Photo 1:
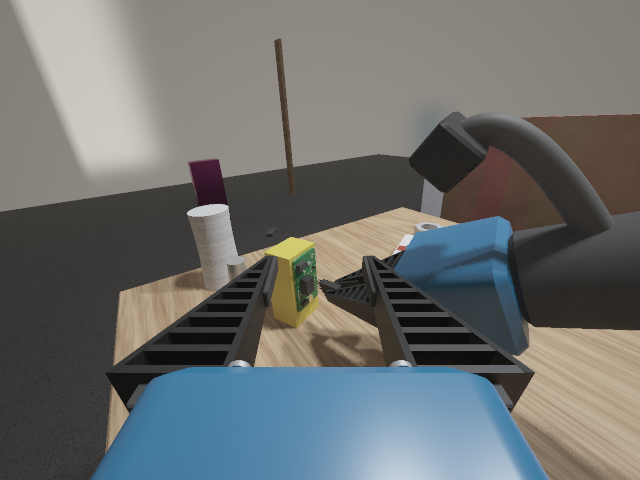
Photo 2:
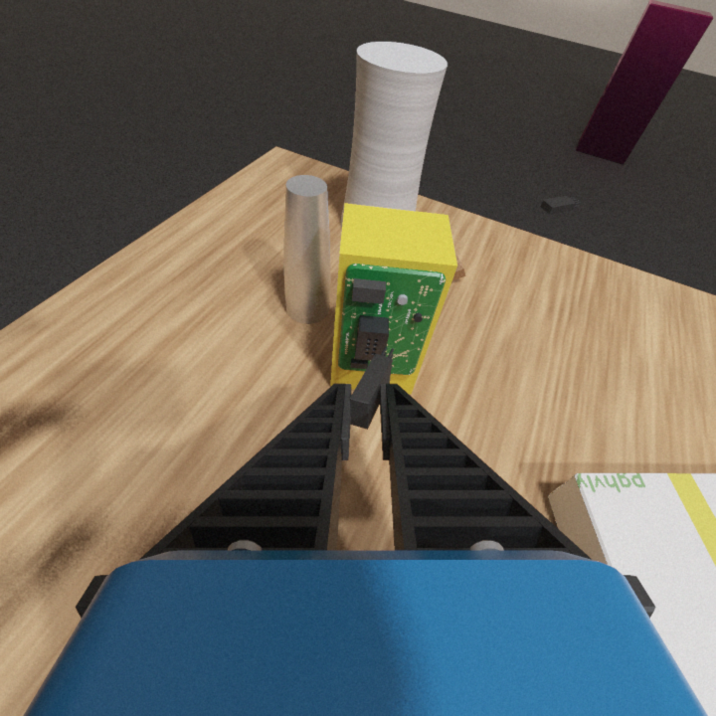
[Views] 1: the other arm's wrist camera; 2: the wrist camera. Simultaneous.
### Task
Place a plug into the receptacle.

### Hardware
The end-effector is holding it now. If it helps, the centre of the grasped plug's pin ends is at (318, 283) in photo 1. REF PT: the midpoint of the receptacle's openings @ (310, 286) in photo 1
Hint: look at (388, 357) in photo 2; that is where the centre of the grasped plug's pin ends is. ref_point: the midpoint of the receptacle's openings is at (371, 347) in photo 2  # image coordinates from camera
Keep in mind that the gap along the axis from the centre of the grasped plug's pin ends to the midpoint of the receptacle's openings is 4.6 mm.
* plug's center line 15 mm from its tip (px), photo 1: (328, 287)
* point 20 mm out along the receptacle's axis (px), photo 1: (329, 292)
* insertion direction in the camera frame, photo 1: [-0.83, -0.19, 0.52]
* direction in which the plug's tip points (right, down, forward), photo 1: [-0.57, -0.10, 0.82]
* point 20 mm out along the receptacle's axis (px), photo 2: (370, 392)
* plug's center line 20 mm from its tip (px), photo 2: (370, 391)
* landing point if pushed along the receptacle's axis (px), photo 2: (388, 347)
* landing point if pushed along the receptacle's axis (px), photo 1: (314, 282)

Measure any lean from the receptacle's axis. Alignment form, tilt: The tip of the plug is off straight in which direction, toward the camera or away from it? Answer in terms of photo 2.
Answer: The tip is off straight by 16° away from the camera.

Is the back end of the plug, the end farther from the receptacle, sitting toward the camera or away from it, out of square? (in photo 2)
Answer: Toward the camera

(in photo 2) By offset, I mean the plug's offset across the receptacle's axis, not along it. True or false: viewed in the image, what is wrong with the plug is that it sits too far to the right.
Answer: True

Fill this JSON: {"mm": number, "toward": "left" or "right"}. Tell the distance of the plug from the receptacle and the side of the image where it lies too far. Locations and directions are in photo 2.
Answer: {"mm": 6, "toward": "right"}

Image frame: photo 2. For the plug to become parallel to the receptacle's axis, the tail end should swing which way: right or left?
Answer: right

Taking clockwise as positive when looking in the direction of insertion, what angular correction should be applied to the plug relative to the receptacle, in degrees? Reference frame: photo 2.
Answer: 7°
